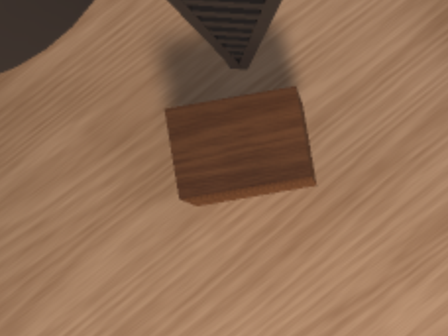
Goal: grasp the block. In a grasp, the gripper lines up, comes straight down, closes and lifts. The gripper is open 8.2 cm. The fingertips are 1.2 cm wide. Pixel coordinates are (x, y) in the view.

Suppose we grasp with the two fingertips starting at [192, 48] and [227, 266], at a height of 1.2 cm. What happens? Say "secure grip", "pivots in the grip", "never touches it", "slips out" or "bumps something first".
secure grip
